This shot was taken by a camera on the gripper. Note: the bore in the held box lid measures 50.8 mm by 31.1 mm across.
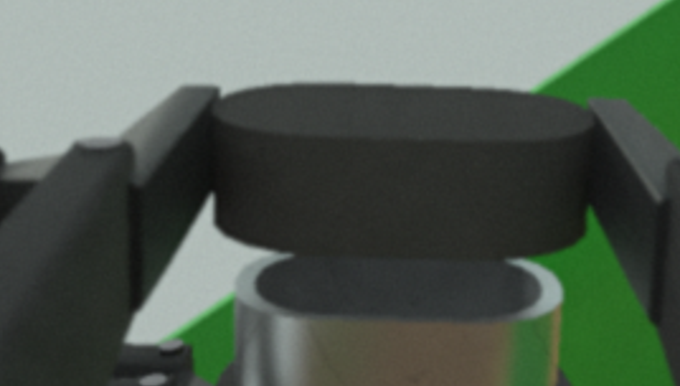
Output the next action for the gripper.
It's lined up and straight, so push it straight on.

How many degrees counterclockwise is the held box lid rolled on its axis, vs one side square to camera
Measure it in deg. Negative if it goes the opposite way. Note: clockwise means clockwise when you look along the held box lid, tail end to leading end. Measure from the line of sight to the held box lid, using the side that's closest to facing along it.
0
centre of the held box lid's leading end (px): [401, 217]
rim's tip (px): [399, 282]
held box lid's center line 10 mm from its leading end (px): [403, 152]
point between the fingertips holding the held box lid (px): [403, 139]
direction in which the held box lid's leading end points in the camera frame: [-0.04, 0.98, 0.22]
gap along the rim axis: 10.2 mm
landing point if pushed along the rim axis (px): [399, 282]
